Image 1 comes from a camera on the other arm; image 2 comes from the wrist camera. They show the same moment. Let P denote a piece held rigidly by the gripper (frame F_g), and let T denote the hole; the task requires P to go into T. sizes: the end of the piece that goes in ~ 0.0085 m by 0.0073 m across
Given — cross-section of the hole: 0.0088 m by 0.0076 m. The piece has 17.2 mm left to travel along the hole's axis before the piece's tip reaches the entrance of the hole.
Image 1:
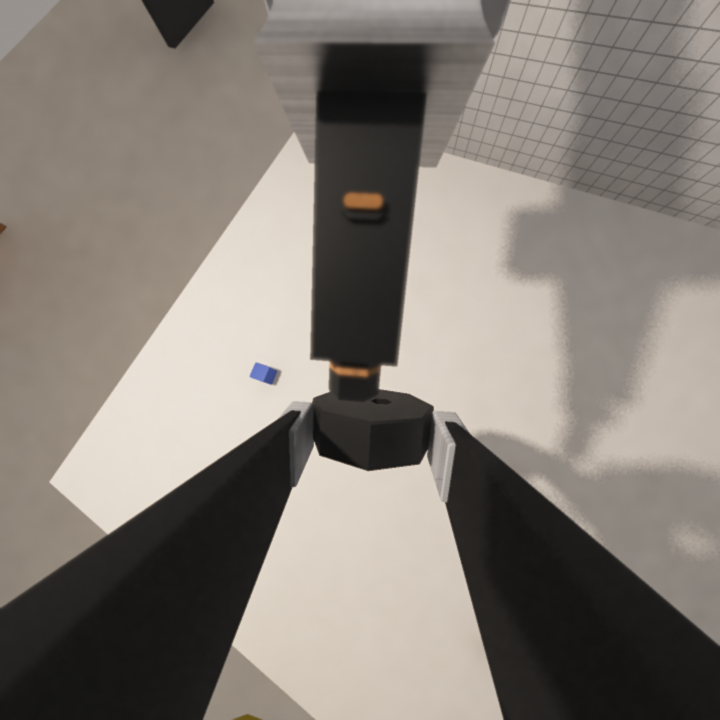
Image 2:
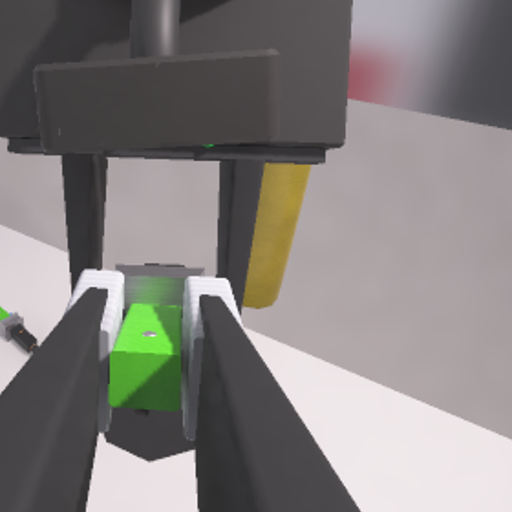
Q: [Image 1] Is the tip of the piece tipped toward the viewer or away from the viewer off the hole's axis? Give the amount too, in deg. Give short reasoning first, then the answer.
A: Tip at (353, 393)
30 mm back along its center line: (366, 190)
If it were straight, that would be at (361, 200)
The difference has a component of 11.4 px toward the viewer
At about 3.58 px/mm, that's 11.4 / 3.58 = 3.2 mm
Its back end leans asin(3.2 / 30) = 6° that way, so its tip points away from the viewer
Answer: 6° away
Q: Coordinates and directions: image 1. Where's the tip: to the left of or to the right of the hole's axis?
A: left
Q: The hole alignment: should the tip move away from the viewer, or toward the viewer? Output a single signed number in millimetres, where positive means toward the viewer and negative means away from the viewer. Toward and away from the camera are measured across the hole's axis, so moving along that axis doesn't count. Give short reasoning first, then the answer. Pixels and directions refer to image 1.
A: Image 1: tip at (353, 393), hole at (381, 401)
Image 2: tip at (165, 276), hole at (142, 406)
Let g be the gap along the axis, d the offset away from image 1's camera, and s the offset to the right in image 1
s ≈ -6.7 mm
In image 1 it looks 1.0 mm out along the axis: 0.96 g + 0.27 d + 0.01 s = 1.0
In image 2 it looks -39.3 mm out along the axis: 0.55 g + 0.83 d + 0.06 s = -39.3
Solving: g = 17.6 mm, d = -58.5 mm
Answer: -58.5
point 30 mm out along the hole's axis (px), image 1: (385, 325)
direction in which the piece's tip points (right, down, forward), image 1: [-0.06, 0.97, 0.24]
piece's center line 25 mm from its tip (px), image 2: (161, 296)
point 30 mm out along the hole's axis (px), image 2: (135, 462)
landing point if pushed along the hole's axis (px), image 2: (166, 260)
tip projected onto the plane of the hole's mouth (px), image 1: (348, 488)
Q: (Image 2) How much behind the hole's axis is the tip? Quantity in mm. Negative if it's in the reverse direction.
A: -58.4
